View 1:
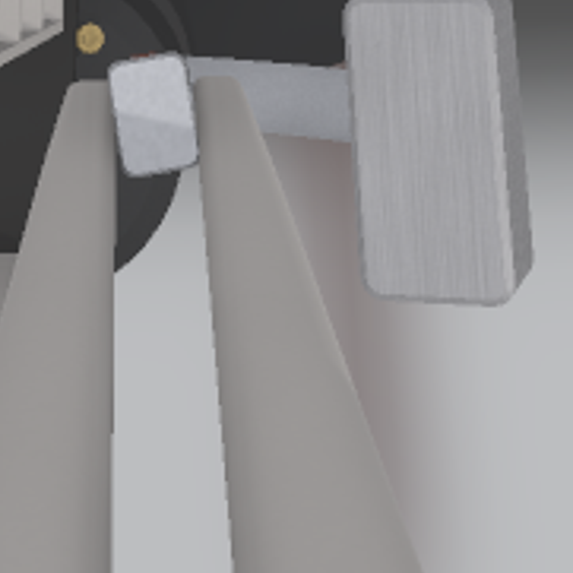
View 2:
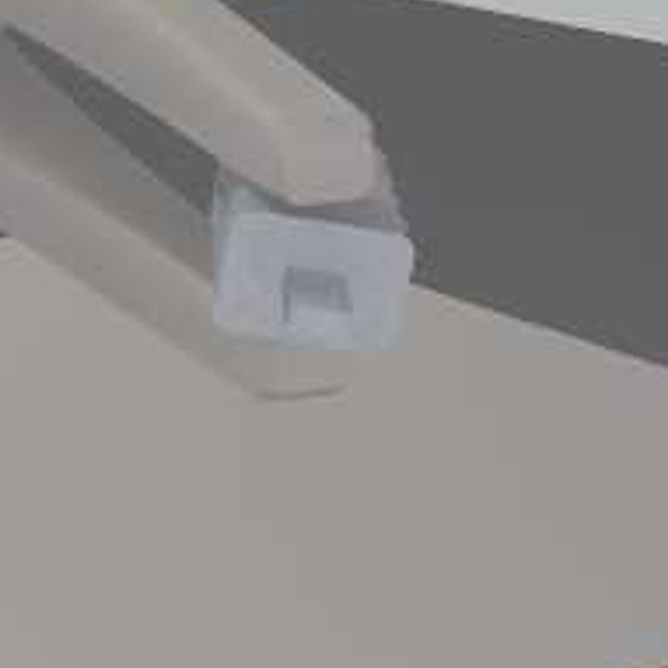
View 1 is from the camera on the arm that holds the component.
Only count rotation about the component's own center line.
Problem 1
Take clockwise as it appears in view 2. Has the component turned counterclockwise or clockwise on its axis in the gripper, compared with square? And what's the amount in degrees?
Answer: 7° clockwise
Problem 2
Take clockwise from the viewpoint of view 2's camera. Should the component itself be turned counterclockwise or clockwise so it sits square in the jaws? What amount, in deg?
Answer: 7° counterclockwise
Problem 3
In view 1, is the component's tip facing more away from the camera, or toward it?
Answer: away
